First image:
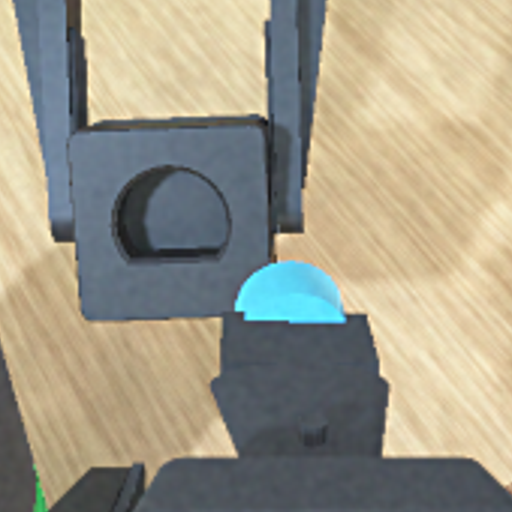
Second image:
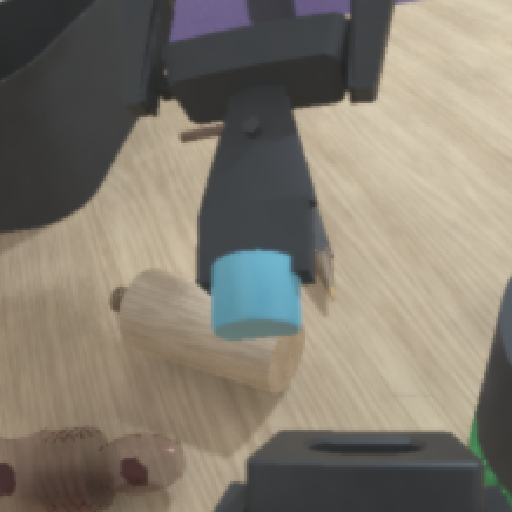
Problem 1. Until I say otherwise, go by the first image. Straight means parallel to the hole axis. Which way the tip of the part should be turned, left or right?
It should be turned to the right.
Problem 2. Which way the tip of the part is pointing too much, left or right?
It points too much to the left.
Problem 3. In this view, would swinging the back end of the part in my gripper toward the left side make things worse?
No
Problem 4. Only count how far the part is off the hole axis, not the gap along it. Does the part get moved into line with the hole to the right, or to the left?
left
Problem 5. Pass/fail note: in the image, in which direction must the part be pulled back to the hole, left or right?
Left
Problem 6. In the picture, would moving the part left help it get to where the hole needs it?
Yes
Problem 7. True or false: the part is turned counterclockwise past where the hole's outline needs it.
False
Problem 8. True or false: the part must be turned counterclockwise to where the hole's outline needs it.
True
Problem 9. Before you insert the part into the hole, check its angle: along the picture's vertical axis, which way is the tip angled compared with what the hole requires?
Up
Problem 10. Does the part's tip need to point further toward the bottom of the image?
Yes
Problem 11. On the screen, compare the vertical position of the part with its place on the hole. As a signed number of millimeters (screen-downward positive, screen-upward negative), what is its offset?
+9.9 mm
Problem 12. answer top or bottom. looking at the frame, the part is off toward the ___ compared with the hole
bottom
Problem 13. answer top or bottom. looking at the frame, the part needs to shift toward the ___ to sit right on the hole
top
